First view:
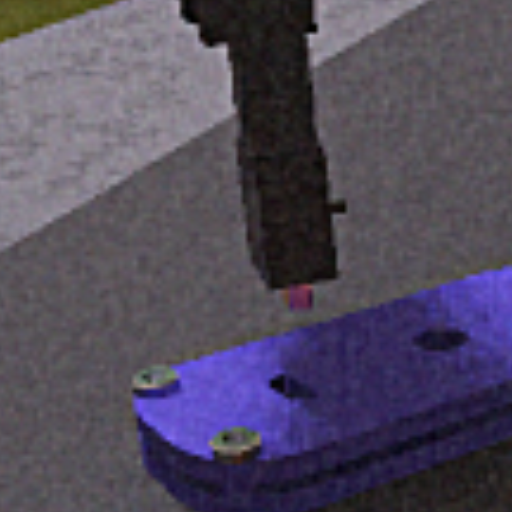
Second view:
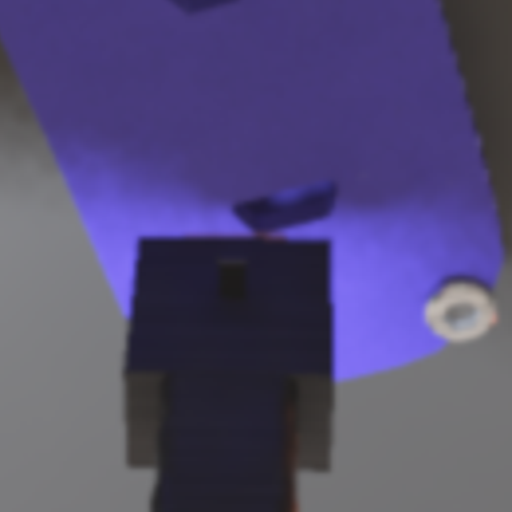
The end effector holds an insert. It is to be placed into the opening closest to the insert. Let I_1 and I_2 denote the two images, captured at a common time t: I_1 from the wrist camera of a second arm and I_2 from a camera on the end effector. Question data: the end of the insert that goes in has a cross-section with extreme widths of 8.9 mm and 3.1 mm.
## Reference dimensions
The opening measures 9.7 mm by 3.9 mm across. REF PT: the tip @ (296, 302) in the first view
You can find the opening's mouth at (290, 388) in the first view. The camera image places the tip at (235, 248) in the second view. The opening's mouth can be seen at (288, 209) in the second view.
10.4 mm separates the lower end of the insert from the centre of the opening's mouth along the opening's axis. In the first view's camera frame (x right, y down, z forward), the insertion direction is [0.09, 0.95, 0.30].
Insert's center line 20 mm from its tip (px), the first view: (280, 163)
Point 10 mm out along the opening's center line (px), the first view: (283, 320)
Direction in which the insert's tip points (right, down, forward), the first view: [0.10, 0.96, 0.27]
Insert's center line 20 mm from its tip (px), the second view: (229, 400)
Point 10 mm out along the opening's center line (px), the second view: (291, 274)
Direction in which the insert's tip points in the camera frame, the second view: [0.03, -0.76, 0.65]
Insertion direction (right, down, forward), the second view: [0.00, -0.75, 0.66]
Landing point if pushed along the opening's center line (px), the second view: (235, 182)
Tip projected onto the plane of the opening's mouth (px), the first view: (303, 371)
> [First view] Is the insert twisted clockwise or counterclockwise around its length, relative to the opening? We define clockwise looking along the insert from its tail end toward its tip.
Clockwise
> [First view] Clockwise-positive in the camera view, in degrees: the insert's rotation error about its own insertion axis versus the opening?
17.9°
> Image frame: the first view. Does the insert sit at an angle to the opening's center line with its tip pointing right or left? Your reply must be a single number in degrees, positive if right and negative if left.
0.9
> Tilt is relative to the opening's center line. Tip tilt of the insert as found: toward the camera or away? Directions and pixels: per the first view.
As found, the tip is tilted 1.5° toward the camera.
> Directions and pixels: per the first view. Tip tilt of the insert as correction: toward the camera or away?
As correction, the tip should be tilted 1.5° away from the camera.
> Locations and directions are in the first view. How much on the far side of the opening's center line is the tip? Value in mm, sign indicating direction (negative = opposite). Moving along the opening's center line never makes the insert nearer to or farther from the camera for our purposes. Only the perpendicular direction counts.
5.1
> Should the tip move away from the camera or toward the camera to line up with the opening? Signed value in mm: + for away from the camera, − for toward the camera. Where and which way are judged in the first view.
-5.1
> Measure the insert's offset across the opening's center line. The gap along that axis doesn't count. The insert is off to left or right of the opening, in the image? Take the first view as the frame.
Right
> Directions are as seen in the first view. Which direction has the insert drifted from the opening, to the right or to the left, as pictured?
It has drifted to the right.
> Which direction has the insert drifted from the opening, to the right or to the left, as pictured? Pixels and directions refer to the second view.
It has drifted to the left.
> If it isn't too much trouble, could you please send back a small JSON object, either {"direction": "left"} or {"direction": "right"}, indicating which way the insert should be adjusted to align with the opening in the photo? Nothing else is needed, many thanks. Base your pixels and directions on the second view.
{"direction": "right"}
